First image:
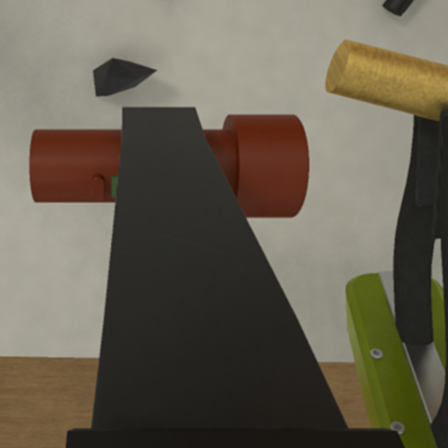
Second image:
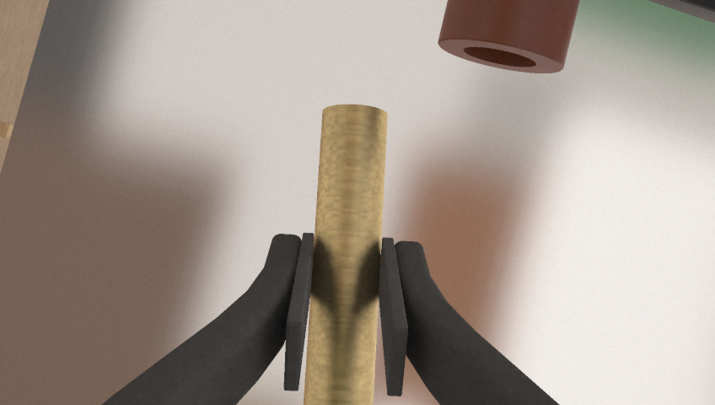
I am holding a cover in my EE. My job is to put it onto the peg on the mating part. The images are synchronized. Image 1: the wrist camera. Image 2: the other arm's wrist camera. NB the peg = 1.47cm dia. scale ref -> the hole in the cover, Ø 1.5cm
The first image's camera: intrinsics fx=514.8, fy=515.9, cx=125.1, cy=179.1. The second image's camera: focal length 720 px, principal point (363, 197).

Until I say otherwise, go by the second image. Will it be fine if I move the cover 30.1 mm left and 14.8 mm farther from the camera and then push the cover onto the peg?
No. Tilt the cover's rear end 11° left and 10° farther from the camera, pivoting on its leading end. Then make that move, and guide it straight on.
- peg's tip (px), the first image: (337, 66)
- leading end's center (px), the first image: (291, 166)
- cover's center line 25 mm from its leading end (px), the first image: (191, 166)
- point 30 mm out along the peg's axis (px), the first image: (230, 39)
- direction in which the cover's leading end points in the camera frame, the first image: [1.00, 0.00, 0.00]
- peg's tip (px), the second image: (355, 113)
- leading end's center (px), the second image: (499, 57)
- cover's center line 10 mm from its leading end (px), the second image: (510, 8)
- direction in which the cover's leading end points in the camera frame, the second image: [-0.23, 0.97, 0.04]
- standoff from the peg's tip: 8.6 mm
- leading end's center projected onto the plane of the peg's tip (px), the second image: (498, 98)
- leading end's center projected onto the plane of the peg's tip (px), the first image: (325, 174)
